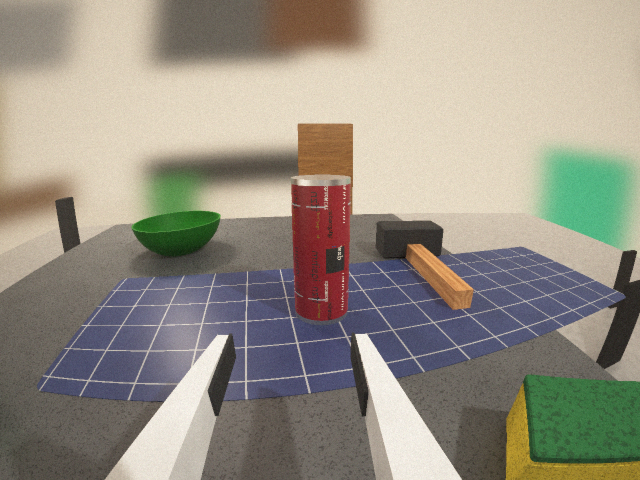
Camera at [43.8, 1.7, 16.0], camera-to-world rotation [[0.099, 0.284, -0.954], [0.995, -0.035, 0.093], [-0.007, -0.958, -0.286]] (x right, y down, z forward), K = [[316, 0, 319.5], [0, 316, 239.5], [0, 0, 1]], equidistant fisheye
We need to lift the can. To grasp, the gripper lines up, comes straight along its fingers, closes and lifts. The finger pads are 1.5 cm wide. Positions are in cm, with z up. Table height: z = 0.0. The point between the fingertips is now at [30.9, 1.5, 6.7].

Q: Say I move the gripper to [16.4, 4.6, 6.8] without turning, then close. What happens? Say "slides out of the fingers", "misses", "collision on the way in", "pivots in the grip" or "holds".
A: holds

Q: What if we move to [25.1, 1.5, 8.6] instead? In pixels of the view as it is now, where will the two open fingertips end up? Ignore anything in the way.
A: [244, 268] and [334, 266]

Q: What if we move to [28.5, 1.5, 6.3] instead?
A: [241, 328] and [342, 327]
